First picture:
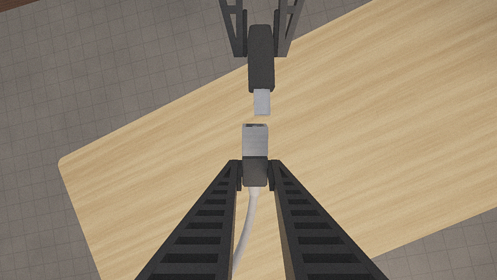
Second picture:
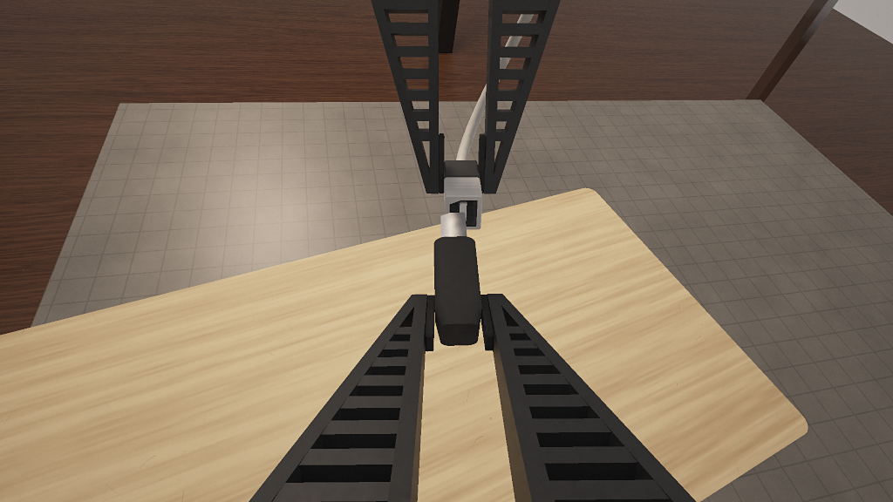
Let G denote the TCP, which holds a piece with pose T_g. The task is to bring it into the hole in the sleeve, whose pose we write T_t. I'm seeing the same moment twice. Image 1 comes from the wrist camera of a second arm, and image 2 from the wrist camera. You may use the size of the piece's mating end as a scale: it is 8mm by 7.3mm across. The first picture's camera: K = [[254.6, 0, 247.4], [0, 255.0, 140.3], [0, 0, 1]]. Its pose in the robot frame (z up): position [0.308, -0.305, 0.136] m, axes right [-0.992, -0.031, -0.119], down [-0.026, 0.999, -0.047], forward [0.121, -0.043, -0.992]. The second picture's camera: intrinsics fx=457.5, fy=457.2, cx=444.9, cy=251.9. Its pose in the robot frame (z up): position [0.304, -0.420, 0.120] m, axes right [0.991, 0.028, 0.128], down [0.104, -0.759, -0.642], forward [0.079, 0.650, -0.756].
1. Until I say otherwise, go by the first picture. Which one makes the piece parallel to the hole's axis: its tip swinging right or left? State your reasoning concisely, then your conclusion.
Tip at (262, 116)
30 mm back along its center line: (260, 51)
If it were straight, that would be at (263, 47)
The difference has a component of 2.5 px left
At about 2.22 px/mm, that's 2.5 / 2.22 = 1.1 mm
Its tail end leans asin(1.1 / 30) = 2° that way, so its tip points right
=> left
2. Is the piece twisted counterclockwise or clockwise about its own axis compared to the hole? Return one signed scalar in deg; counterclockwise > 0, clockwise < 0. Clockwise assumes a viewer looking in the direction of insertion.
+1
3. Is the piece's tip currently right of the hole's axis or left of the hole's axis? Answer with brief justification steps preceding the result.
Tip at (262, 116), hole at (254, 125)
Gap along the axis ≈ 4.1 mm
Pushed straight in, it lands at (262, 125)
Its miss has a component of 7.3 px right
Scale that way ≈ 2.16 px/mm
Offset = 7.3 / 2.16 = 3.4 mm
=> right
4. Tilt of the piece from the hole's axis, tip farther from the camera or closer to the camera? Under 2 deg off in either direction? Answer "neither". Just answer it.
closer
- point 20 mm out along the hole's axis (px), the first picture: (255, 80)
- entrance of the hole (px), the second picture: (463, 213)
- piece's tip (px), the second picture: (452, 221)
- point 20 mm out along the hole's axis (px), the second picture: (465, 249)
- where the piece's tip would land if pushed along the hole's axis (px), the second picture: (452, 214)
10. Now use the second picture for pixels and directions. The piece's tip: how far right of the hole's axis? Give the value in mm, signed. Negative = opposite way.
-3.4
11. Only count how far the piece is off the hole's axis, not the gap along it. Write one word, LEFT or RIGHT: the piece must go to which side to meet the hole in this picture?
RIGHT
